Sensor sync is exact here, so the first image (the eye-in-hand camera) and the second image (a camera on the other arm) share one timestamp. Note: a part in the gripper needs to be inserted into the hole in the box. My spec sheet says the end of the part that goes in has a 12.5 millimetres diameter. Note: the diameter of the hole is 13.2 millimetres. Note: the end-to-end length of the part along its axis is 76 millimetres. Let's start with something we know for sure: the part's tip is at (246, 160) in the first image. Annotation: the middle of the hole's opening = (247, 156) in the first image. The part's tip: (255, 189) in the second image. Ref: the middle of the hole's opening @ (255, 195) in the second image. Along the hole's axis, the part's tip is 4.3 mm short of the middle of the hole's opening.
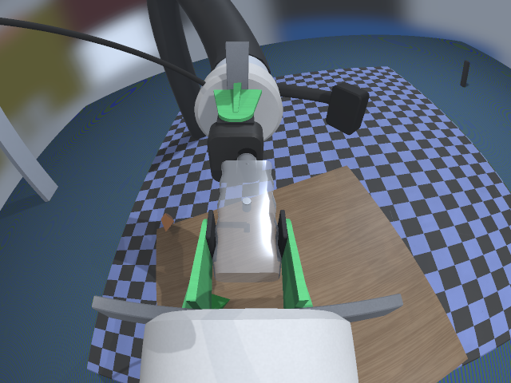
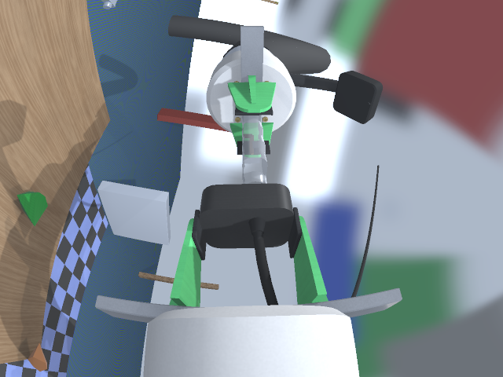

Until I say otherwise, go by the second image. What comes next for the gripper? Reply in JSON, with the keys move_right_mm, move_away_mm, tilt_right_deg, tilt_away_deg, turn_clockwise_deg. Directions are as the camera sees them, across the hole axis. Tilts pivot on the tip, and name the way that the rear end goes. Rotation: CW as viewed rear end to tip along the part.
{"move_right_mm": 0.0, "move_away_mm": -0.3, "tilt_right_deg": 0, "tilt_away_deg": 0, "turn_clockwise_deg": 0}
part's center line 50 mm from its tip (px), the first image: (246, 227)
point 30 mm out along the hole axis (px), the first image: (247, 190)
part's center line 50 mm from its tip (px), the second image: (251, 134)
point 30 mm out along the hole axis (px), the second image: (253, 157)
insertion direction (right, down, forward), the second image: [0.03, 0.74, -0.67]
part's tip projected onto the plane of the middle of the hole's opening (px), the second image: (255, 196)
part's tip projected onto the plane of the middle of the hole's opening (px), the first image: (246, 156)
